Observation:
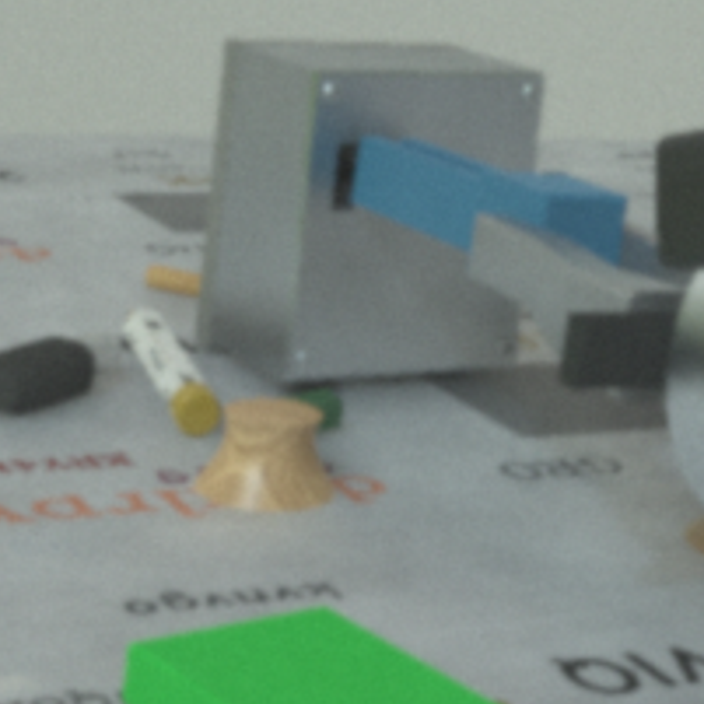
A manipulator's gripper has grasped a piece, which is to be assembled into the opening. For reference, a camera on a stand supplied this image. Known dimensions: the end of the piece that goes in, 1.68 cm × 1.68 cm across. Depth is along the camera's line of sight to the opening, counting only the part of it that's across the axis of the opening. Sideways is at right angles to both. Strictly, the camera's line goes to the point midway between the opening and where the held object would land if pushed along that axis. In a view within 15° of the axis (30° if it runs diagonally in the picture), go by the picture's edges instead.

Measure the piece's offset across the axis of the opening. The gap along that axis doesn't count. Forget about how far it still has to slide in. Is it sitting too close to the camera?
No

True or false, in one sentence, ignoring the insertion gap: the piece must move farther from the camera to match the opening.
False, it must not move farther from the camera.

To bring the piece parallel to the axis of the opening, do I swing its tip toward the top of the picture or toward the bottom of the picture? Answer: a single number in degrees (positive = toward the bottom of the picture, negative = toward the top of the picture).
0

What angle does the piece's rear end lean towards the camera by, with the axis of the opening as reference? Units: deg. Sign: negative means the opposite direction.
0

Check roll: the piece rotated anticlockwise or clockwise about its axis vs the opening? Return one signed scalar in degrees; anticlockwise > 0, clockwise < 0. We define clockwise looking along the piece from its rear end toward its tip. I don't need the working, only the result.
-3

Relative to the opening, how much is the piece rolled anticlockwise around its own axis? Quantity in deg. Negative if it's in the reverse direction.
-3

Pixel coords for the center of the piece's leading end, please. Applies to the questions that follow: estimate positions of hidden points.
(384,169)

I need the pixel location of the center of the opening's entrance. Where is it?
(364,177)

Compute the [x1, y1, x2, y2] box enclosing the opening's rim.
[330, 143, 397, 212]

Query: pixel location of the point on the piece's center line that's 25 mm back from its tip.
(434,189)

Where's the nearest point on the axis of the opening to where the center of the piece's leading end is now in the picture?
(372,180)

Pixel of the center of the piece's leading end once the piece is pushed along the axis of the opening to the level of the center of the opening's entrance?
(376,166)

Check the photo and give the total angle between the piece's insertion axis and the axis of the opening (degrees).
0
